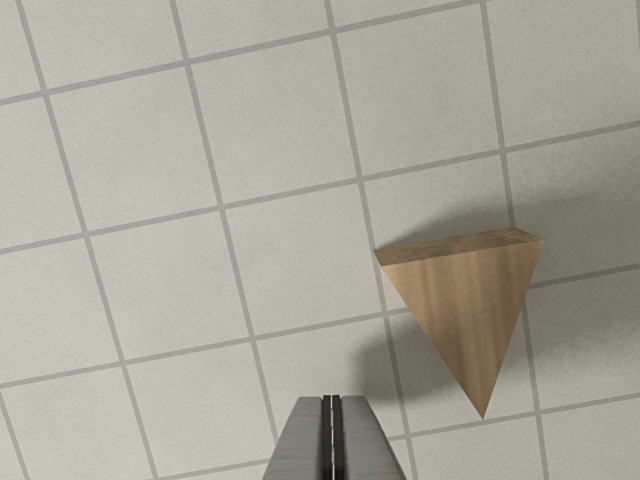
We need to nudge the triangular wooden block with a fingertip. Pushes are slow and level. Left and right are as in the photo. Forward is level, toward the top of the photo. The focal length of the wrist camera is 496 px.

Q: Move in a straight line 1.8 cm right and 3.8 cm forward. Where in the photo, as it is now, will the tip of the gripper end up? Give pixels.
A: [417, 256]

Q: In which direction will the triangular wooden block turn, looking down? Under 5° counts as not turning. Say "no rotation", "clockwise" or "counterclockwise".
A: clockwise

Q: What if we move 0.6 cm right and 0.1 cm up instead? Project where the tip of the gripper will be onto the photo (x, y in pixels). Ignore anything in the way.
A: [361, 425]
